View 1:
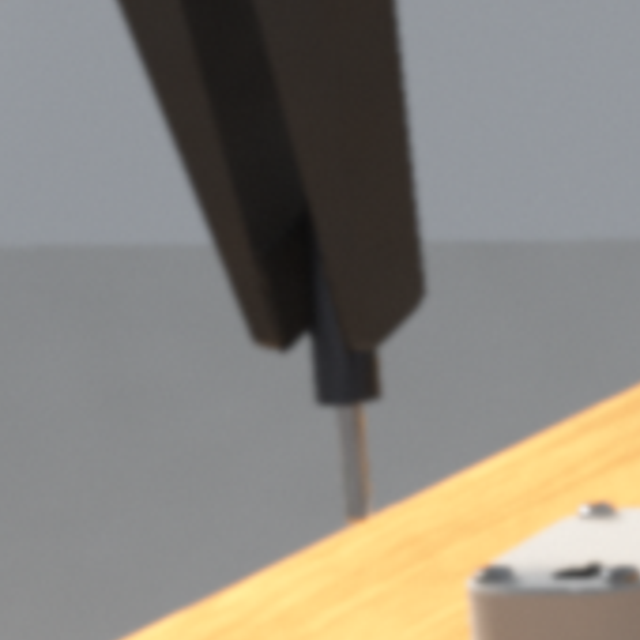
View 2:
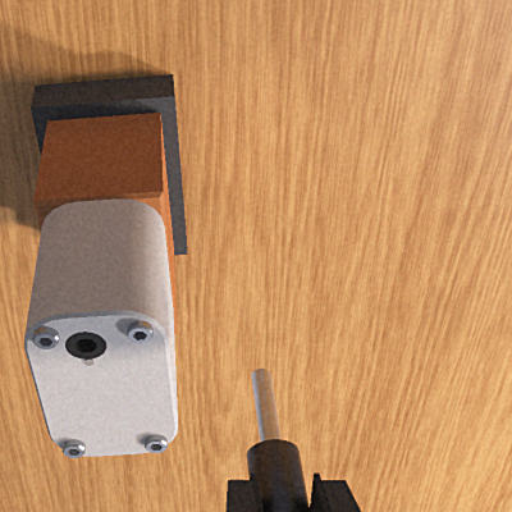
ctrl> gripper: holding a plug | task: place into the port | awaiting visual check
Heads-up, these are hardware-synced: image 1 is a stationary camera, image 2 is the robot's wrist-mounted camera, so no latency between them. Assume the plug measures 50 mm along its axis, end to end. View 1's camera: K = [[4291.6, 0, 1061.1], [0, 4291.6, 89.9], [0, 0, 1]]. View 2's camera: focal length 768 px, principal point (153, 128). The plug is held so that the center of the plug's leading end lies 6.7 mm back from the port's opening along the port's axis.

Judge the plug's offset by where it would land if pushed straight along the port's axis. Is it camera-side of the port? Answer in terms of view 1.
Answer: No.
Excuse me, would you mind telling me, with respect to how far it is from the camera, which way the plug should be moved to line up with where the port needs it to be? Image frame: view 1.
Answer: Nearer the camera
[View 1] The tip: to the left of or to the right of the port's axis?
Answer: Left
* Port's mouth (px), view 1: (581, 573)
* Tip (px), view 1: (359, 521)
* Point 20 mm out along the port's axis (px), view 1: (570, 435)
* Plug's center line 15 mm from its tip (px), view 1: (350, 419)
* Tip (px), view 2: (260, 372)
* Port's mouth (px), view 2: (86, 345)
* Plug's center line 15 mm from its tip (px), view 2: (270, 439)
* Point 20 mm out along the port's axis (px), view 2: (79, 431)
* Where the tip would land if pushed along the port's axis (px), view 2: (256, 345)
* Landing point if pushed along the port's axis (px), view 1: (362, 566)
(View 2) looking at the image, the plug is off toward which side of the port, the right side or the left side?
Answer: the right side
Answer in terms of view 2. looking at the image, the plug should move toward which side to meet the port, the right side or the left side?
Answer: the left side
